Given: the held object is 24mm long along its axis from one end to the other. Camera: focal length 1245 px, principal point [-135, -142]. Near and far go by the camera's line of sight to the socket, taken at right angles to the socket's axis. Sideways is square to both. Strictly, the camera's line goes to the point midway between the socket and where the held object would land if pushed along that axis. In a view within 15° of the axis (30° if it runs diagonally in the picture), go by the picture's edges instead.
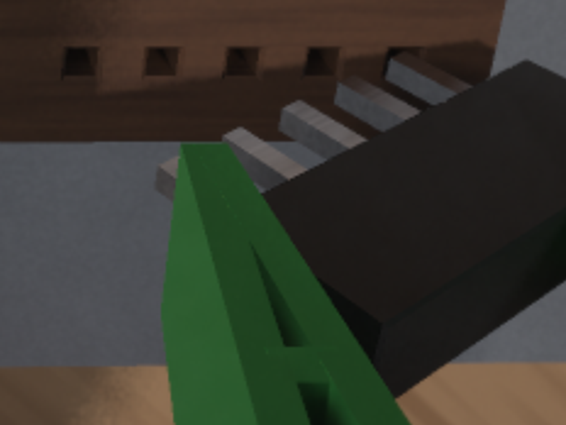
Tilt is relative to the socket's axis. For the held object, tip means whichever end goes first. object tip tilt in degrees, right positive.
-25
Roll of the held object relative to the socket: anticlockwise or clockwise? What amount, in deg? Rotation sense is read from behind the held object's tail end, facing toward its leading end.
0°
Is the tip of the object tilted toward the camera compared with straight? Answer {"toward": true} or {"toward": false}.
{"toward": true}
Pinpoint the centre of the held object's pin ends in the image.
[289, 114]
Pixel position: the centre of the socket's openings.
[243, 64]
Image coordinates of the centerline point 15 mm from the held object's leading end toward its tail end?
[437, 205]
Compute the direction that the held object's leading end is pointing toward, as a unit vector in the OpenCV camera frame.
[-0.56, -0.34, 0.76]
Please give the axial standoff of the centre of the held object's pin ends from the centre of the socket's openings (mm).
9.4
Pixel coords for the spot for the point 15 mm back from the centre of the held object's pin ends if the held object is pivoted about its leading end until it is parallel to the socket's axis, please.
[353, 216]
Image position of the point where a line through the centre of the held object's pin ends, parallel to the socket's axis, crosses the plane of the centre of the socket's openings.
[256, 63]
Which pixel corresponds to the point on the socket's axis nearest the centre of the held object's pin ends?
[275, 116]
